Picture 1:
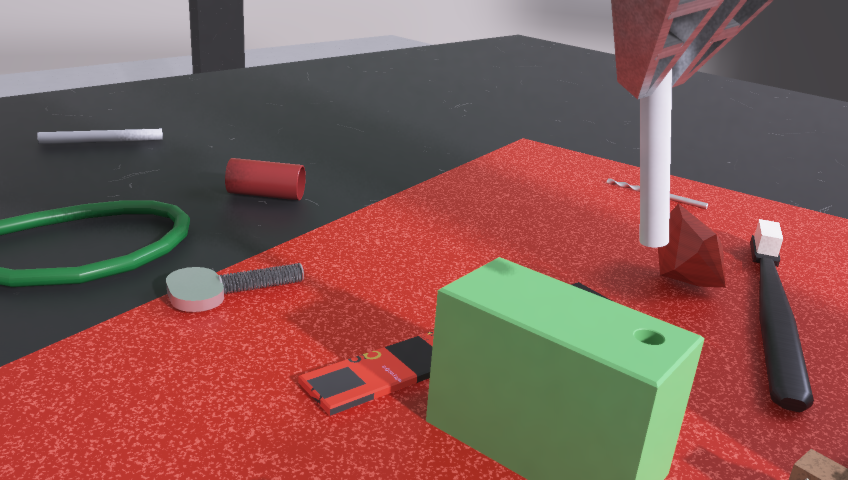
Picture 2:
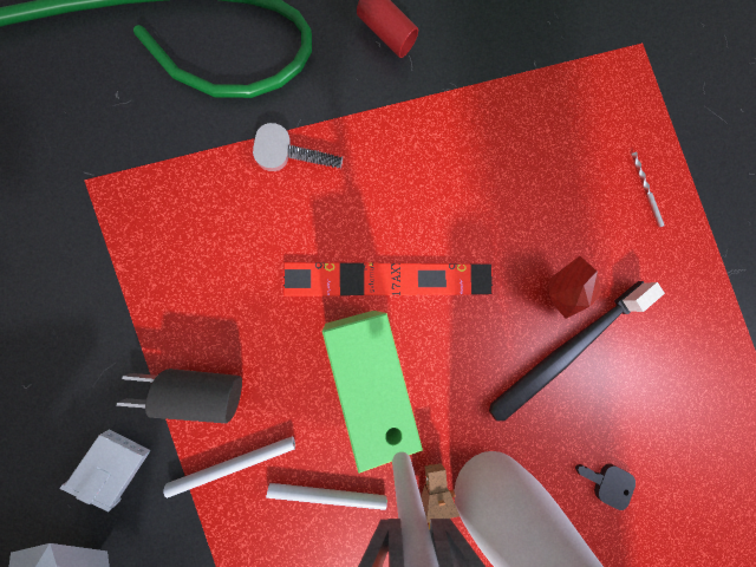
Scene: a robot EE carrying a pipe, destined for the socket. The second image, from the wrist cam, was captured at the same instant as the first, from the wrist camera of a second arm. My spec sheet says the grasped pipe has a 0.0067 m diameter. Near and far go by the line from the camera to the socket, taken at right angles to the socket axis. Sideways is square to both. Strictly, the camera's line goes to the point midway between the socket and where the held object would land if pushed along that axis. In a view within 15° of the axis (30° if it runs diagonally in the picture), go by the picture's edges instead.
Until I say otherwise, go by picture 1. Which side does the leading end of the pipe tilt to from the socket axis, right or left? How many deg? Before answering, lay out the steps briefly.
Leading end at (654,241)
30 mm back along its center line: (655,120)
If it were straight, that would be at (680,120)
The difference has a component of 24.7 px left
At about 4.64 px/mm, that's 24.7 / 4.64 = 5.3 mm
Its rear end leans asin(5.3 / 30) = 10° that way, so its leading end points right
So: 10 degrees right
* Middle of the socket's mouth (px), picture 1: (649,336)
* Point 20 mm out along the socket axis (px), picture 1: (665,266)
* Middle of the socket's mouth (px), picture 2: (393,436)
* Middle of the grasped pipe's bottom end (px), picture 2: (401,461)
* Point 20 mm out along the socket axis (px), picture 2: (404,460)
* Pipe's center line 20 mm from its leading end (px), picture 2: (407,491)
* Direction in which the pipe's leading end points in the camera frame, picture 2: [0.00, 0.18, 0.98]
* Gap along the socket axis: 26.0 mm
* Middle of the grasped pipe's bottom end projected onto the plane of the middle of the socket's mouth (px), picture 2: (388,430)
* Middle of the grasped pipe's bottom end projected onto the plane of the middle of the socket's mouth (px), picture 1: (633,333)
